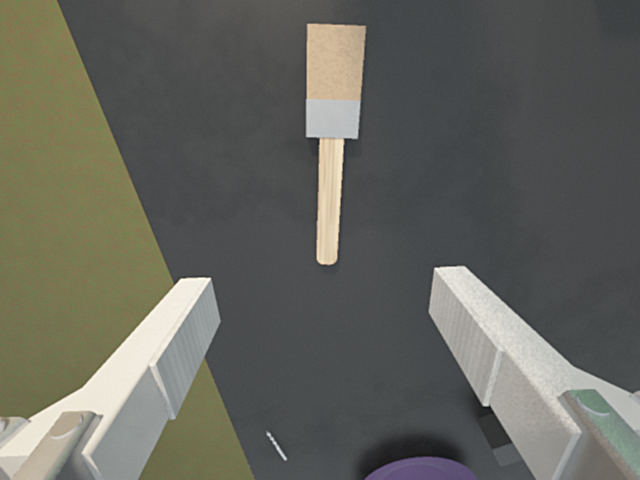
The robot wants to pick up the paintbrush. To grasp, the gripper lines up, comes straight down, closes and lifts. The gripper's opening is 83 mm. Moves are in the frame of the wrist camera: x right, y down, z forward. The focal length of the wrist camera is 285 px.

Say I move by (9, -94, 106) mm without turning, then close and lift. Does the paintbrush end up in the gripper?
No.

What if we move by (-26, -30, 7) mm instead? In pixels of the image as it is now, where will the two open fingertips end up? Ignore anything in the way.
(159, 224) and (361, 215)

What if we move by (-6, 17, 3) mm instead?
(202, 342) and (412, 333)
